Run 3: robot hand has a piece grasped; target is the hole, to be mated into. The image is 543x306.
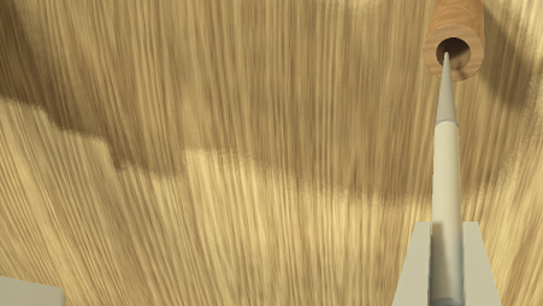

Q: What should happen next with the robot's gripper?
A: Swing the piece's back end 4° left and 6° closer to the camera, pivoting on its leading end. Shift the piece 2 mm right. Then guide it straight in.

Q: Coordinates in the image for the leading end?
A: (446, 54)

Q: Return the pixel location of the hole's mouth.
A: (453, 53)

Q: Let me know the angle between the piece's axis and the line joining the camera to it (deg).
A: 28

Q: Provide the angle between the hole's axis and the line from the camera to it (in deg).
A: 22

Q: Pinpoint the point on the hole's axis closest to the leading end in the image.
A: (453, 54)

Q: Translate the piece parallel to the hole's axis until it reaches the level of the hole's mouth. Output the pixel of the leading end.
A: (446, 53)
